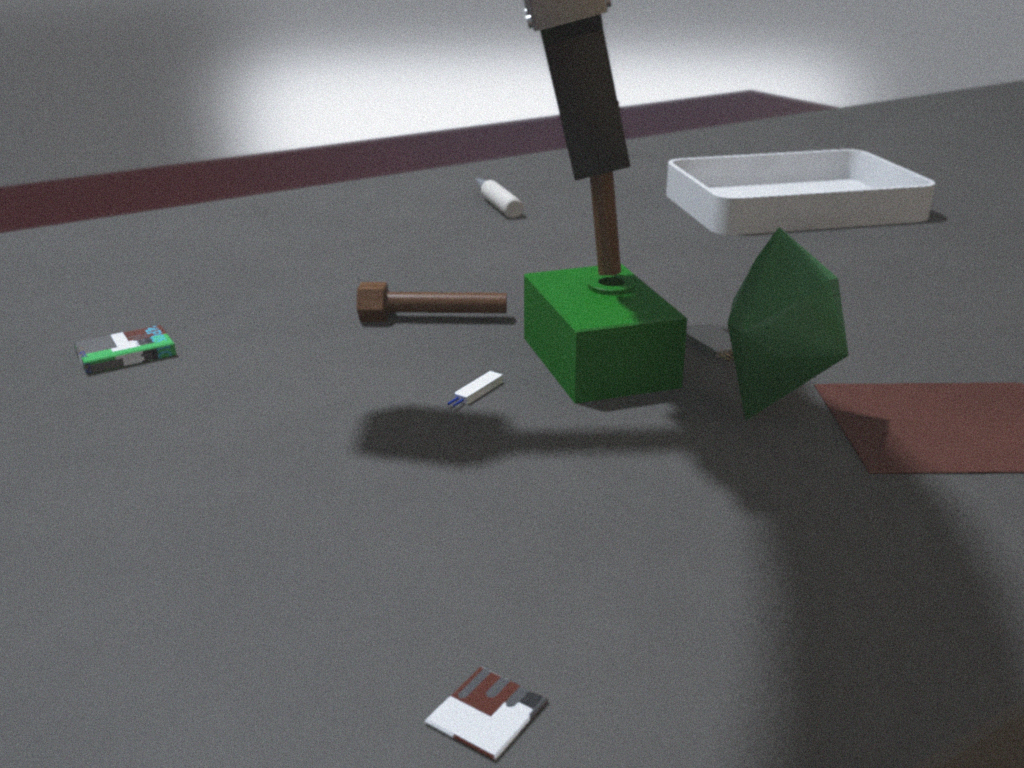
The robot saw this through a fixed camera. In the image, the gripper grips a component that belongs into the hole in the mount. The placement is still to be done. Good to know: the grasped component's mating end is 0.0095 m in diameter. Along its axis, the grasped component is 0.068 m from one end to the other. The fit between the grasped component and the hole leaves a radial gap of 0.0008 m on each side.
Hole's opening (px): [611, 281]
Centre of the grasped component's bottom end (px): [609, 272]
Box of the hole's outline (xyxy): [597, 276, 625, 286]
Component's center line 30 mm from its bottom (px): [603, 200]
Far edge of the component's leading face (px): [610, 269]
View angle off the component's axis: 76°
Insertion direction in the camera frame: [0.01, 0.90, 0.44]
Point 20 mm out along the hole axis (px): [613, 234]
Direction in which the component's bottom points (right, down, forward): [0.12, 0.93, 0.34]
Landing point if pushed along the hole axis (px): [609, 281]
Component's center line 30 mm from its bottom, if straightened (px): [612, 201]
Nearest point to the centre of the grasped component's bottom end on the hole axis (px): [611, 273]
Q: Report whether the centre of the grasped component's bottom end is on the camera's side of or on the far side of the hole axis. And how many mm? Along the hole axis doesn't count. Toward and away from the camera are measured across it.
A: 0 mm
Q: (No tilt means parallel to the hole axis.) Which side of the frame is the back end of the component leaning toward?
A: Left
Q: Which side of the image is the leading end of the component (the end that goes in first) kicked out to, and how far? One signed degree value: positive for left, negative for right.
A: -7°
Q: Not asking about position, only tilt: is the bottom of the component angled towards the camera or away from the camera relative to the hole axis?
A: Towards
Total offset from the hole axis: 1 mm
